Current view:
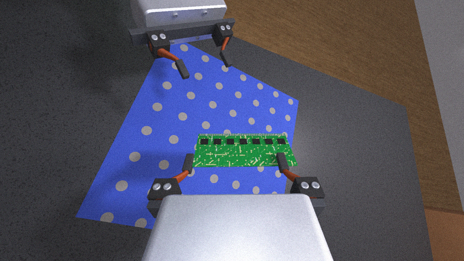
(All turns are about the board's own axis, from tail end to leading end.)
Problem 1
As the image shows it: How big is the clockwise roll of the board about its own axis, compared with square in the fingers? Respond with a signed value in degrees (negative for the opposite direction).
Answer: 2
